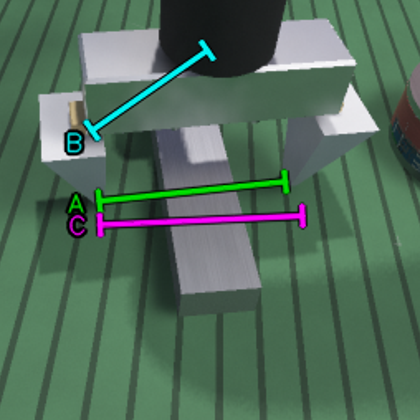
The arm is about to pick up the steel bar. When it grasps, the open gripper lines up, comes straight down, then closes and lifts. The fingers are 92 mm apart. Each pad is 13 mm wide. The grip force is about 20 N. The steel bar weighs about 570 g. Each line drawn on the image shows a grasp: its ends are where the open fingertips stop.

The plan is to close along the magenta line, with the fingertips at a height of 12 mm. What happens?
It's held firmly, and lifts cleanly.
